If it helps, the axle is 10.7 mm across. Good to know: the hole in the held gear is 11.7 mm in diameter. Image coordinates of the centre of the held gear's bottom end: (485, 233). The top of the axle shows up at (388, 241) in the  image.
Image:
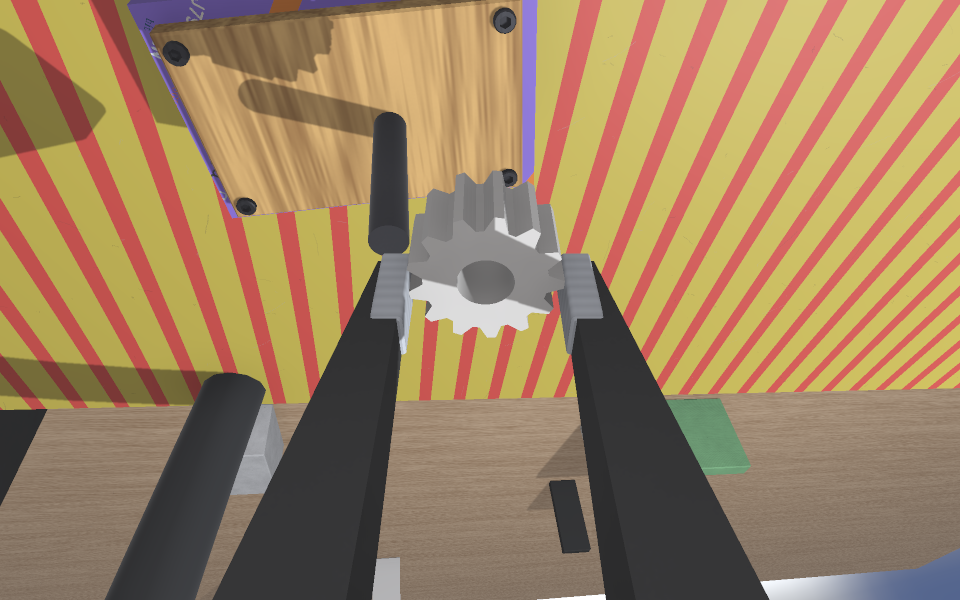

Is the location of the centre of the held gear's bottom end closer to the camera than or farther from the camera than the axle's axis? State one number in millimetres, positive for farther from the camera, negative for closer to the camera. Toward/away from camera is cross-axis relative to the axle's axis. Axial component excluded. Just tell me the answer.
-15.7

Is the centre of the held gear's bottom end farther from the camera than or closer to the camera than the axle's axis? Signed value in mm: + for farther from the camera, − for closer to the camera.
-15.7

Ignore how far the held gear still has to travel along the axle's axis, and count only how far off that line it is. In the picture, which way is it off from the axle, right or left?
right

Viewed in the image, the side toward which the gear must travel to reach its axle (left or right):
Left

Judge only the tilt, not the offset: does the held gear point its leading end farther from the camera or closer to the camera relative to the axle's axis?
farther

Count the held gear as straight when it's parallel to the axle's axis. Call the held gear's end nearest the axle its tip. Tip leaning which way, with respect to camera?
Away from the camera.

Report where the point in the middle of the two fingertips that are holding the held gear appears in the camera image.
(485, 271)

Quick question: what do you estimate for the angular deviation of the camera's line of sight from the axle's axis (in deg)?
41°

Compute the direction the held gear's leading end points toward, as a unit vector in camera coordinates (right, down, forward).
[0.00, -0.68, 0.73]

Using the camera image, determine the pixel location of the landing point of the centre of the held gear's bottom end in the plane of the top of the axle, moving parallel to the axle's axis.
(477, 186)
